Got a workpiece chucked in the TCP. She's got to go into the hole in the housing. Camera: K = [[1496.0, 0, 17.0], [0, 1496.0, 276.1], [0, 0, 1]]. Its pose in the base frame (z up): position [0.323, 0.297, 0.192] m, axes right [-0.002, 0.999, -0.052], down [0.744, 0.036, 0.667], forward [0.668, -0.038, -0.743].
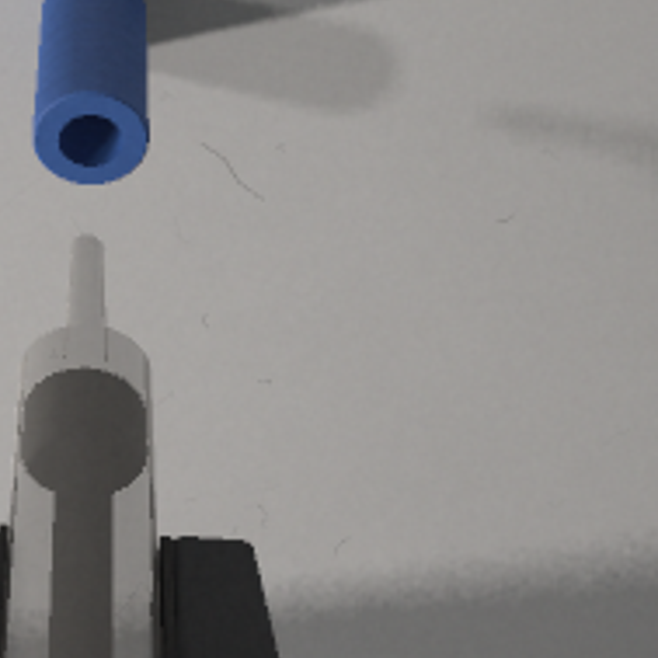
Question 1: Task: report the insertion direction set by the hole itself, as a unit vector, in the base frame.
[0.00, 0.00, -1.00]

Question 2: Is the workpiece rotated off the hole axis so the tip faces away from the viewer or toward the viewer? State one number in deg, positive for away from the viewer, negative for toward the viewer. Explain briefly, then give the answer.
Tip at (87, 247)
50 mm back along its center line: (82, 549)
If it were straight, that would be at (78, 576)
The difference has a component of 25.2 px toward the viewer
At about 6.26 px/mm, that's 25.2 / 6.26 = 4.0 mm
Its tail end leans asin(4.0 / 50) = 5° that way, so its tip points away from the viewer
=> 5

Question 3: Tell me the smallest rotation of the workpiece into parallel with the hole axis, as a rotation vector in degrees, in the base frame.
[0, 5, 0]

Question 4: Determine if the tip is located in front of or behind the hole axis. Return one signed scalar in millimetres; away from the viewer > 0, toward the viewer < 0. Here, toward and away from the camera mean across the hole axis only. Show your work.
Tip at (87, 247), hole at (90, 141)
Gap along the axis ≈ 19.7 mm
Pushed straight in, it lands at (89, 151)
Its miss has a component of 10.5 px away from the viewer
Scale that way ≈ 6.01 px/mm
Offset = 10.5 / 6.01 = 1.7 mm
=> 1.7

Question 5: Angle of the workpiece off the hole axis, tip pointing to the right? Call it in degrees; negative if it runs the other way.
0

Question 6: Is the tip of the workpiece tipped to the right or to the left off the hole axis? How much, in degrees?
0°

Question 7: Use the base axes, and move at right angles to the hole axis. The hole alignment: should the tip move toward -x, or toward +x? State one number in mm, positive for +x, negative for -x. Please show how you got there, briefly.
Move to the right ≈ 0.1 mm, along [-0.01, 1.00, 0.00]
Move away from the viewer ≈ -1.7 mm, along [1.00, 0.01, 0.00]
x: 0.1 × -0.01 + -1.7 × 1.0 = -1.7 mm
=> -1.7

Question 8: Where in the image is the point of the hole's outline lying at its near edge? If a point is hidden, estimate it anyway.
(91, 114)

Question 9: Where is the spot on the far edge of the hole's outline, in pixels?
(89, 166)

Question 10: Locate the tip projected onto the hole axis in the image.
(88, 236)
